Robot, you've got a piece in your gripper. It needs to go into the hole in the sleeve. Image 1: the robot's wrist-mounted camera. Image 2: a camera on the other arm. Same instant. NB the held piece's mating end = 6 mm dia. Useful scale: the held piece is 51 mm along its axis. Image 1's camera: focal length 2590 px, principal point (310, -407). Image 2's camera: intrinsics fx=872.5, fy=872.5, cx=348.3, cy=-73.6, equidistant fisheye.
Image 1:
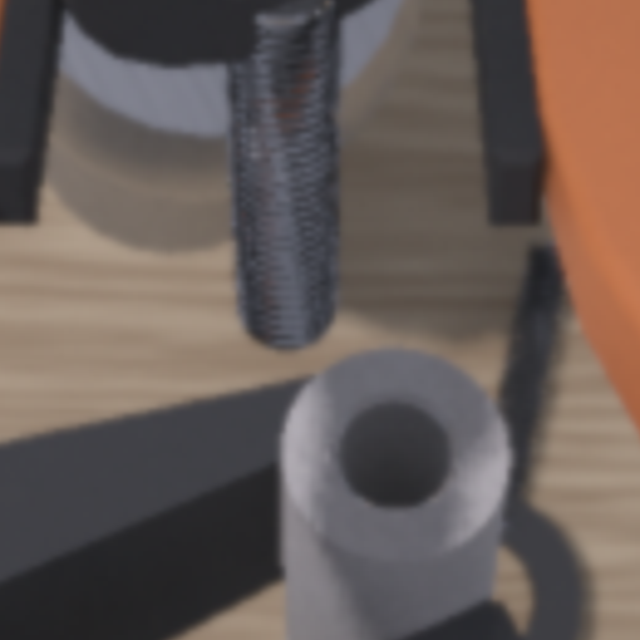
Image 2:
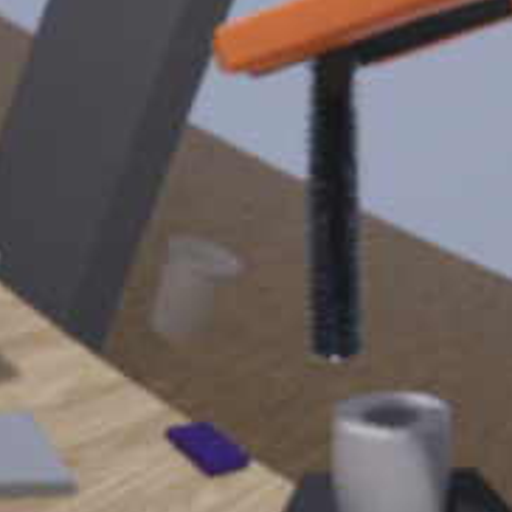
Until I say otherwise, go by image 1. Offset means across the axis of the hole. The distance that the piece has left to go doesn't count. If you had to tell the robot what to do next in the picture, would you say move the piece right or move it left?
I'd say move it right.
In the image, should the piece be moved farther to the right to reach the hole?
Yes
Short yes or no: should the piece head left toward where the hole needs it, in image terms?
No
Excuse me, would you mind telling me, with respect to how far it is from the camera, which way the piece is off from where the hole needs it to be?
Too far from the camera
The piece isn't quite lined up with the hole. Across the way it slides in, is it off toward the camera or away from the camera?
away
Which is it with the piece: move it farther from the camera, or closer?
Move it closer to the camera, 4 mm.
